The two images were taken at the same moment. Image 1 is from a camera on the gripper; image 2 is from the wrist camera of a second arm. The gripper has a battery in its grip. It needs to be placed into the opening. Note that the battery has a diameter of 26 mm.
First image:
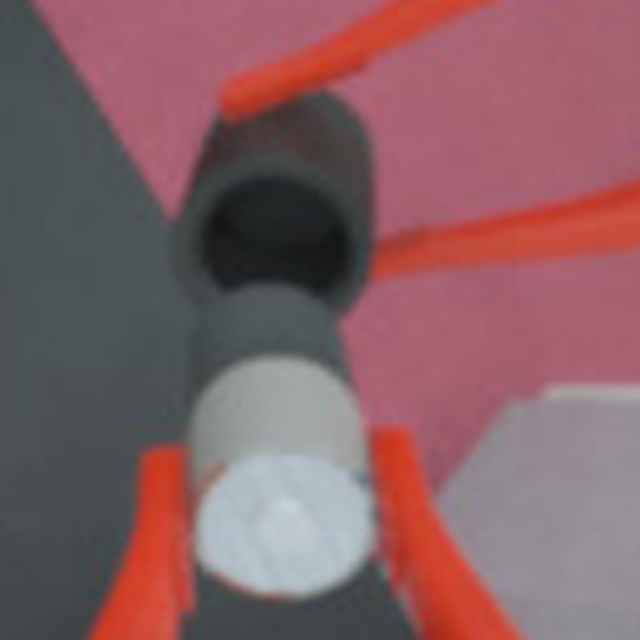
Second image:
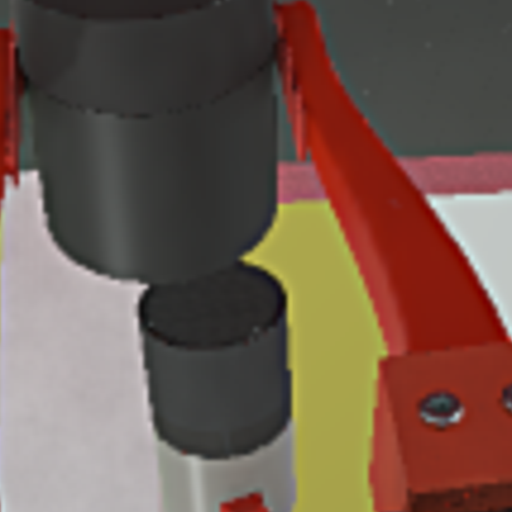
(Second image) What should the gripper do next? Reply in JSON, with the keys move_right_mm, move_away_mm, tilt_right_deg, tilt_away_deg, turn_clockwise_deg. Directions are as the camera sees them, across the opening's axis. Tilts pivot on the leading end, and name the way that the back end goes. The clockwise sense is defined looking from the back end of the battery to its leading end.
{"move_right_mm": -7.2, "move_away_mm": -1.9, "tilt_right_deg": -2, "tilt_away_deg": 7, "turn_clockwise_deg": 0}
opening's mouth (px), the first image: (271,253)
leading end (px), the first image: (267,353)
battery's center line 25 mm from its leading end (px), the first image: (275,430)
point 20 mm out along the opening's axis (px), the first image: (262,303)
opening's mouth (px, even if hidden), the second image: (161,205)
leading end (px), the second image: (211,301)
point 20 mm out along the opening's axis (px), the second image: (168,294)
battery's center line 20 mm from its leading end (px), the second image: (219,386)
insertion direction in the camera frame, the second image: [-0.13, -0.84, -0.53]
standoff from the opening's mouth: 24.3 mm
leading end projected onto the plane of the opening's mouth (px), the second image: (205,194)
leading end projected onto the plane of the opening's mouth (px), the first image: (278,289)
